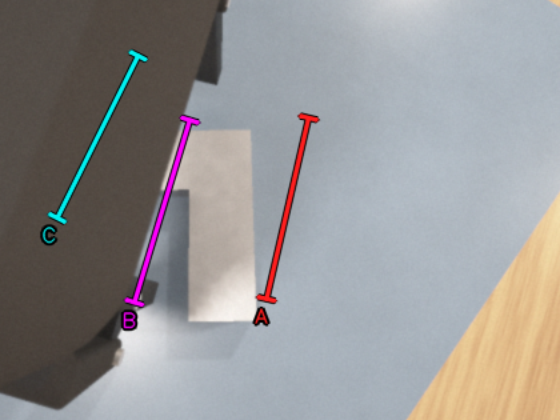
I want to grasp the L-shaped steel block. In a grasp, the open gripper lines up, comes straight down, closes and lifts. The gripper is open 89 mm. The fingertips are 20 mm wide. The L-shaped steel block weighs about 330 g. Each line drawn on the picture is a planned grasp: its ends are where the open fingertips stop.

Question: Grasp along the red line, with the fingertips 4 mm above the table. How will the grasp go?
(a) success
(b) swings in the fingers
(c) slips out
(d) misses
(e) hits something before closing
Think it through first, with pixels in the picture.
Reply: Open fingertips: (266, 298) and (308, 117)
Way in: a finger hits the L-shaped steel block at (246, 293).
Answer: e
